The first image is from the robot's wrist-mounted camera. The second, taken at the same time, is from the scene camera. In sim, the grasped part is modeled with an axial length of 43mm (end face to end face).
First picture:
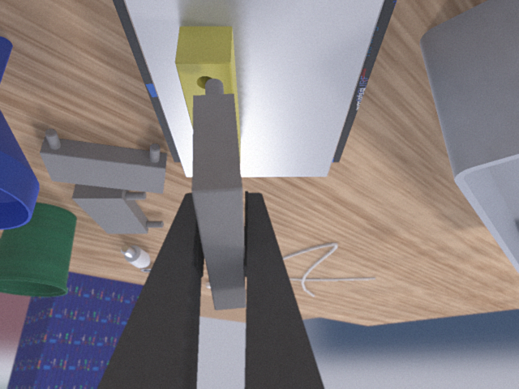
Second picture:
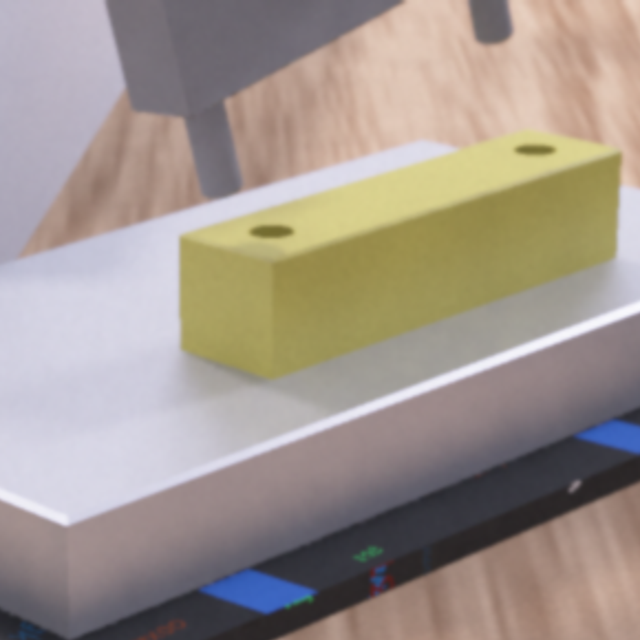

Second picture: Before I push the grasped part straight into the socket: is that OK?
No. Tilt the grasped part's tail end 12 degrees right and 5 degrees farther from the camera, pivoting on its leading end. Shift the grasped part 5 mm right and 2 mm farther from the camera. Then guide it straight in.
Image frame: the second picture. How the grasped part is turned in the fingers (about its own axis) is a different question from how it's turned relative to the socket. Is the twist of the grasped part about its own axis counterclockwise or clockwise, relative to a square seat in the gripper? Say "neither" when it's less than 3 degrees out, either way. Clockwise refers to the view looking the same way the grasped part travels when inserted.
neither
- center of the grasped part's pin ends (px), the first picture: [219, 146]
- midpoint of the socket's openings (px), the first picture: [214, 131]
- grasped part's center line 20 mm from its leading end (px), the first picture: [222, 195]
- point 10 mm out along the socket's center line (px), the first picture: [213, 155]
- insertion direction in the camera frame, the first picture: [0.00, -0.90, 0.45]
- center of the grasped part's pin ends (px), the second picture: [364, 113]
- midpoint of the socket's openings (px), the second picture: [408, 189]
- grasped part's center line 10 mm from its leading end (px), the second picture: [347, 34]
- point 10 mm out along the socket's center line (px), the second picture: [410, 108]
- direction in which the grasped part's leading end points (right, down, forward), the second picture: [0.26, 0.87, 0.43]
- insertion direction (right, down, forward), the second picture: [0.04, 0.92, 0.39]
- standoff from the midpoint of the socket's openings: 10 mm
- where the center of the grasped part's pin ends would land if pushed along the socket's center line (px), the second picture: [363, 193]
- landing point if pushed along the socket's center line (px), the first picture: [221, 122]
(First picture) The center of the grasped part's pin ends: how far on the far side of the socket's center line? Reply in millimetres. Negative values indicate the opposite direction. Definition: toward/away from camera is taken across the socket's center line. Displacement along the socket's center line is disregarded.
-5
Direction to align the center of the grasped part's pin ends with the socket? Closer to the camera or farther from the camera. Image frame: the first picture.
farther
